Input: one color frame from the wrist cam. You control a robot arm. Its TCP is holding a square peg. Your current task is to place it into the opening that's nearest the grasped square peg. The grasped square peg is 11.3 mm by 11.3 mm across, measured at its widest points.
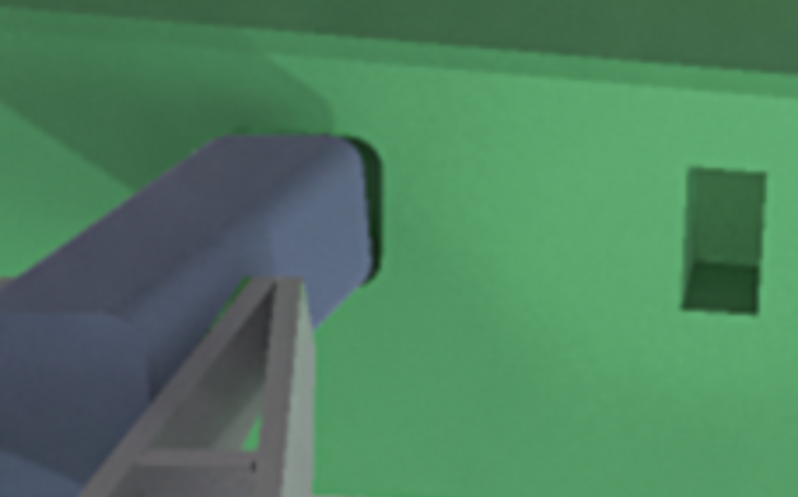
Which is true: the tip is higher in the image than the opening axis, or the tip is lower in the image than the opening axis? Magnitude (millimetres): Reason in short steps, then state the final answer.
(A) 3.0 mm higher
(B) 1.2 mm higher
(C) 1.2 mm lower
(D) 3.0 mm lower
Tip at (285, 213), opening at (299, 208)
Gap along the axis ≈ 4.2 mm
Pushed straight in, it lands at (299, 193)
Its miss has a component of 15.3 px toward the top of the picture
Scale that way ≈ 13.25 px/mm
Offset = 15.3 / 13.25 = 1.2 mm
=> B
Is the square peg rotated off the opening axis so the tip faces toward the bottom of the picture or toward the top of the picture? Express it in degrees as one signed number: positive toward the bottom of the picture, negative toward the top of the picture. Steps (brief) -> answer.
Tip at (285, 213)
30 mm back along its center line: (120, 350)
If it were straight, that would be at (168, 386)
The difference has a component of 36.1 px toward the top of the picture
At about 15.53 px/mm, that's 36.1 / 15.53 = 2.3 mm
Its tail end leans asin(2.3 / 30) = 4° that way, so its tip points toward the bottom of the picture
=> 4
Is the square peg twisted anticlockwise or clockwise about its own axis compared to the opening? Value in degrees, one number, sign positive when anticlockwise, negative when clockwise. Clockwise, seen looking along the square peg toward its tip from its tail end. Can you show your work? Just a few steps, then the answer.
Across its tip, its midline runs from (277, 135) to (292, 290)
Matched to the opening, that would run from (287, 135) to (283, 290)
So it's rolled about 7° anticlockwise
=> 7
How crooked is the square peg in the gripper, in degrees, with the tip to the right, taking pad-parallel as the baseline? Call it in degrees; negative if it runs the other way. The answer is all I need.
0
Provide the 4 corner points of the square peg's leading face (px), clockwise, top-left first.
(196, 135), (359, 135), (373, 290), (212, 290)
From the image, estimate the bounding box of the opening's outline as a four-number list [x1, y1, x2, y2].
[214, 124, 384, 290]
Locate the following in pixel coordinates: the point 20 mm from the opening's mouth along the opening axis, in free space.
(228, 314)
